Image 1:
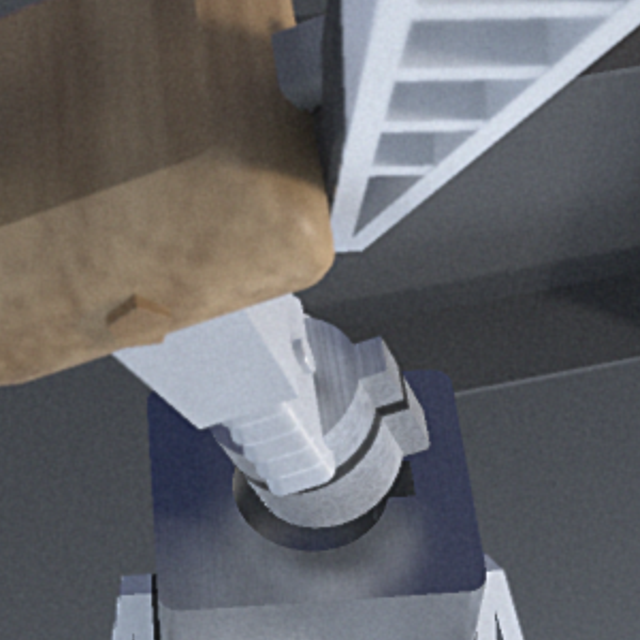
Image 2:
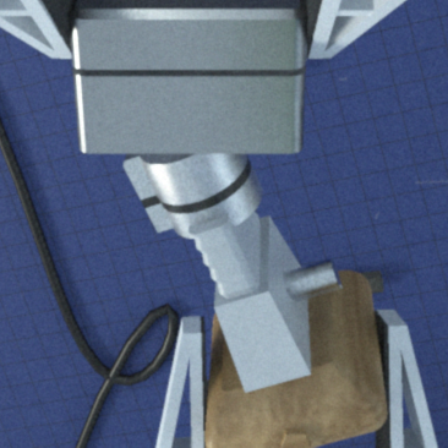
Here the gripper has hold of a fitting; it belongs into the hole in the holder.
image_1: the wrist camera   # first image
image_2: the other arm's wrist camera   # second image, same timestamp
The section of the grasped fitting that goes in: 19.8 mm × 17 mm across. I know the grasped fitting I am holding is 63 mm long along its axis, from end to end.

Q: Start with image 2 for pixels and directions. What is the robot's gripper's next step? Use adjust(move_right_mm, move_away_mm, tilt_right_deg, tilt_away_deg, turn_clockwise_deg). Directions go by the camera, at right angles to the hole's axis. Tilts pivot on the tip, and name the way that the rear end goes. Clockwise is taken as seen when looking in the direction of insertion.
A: adjust(2.0, 0.5, -22, 2, 1)
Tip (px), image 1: (330, 461)
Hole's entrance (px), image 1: (310, 484)
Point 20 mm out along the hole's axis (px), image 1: (316, 375)
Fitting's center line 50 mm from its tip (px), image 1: (143, 180)
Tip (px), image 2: (183, 135)
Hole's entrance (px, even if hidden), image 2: (194, 107)
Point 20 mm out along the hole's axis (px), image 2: (196, 206)
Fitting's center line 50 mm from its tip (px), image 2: (286, 348)
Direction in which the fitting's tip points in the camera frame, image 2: [-0.37, -0.83, -0.42]
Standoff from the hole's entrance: 5.2 mm
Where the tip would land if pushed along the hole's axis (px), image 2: (182, 108)
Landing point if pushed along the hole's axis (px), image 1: (329, 488)

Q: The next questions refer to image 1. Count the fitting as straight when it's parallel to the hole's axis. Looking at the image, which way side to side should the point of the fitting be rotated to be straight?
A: Left
